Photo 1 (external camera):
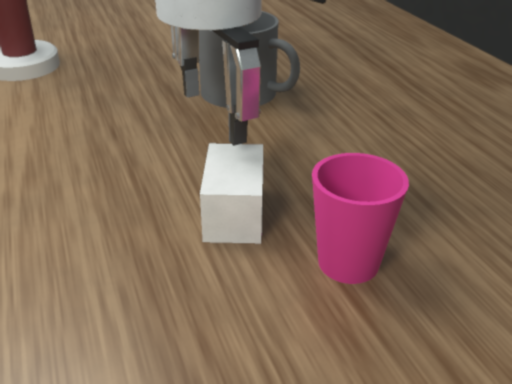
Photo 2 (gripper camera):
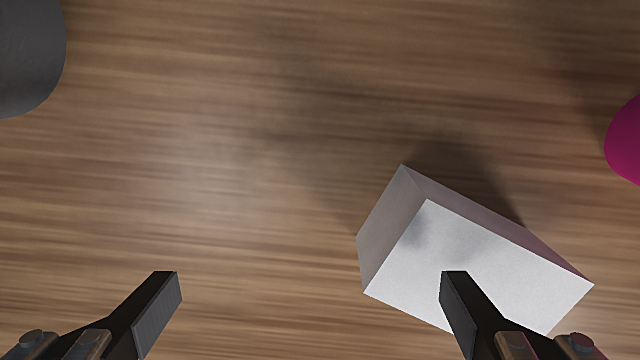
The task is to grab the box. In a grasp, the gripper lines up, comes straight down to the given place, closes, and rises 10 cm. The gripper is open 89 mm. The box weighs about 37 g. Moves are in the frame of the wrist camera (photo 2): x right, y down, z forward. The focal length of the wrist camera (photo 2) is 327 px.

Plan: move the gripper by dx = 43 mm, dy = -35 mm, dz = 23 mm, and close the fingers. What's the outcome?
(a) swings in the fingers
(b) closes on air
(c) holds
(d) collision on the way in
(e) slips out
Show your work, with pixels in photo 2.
Open fingertips: [307, 184] and [525, 182]
Their height above the table: 23 mm
Way in: clear.
The fingers overlap it by 22 mm from their tips.
They meet a corner or a slope.
That's too steep for friction to hold.
Answer: e

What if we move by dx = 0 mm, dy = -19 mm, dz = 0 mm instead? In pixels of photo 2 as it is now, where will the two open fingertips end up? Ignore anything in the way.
[179, 230] and [438, 228]
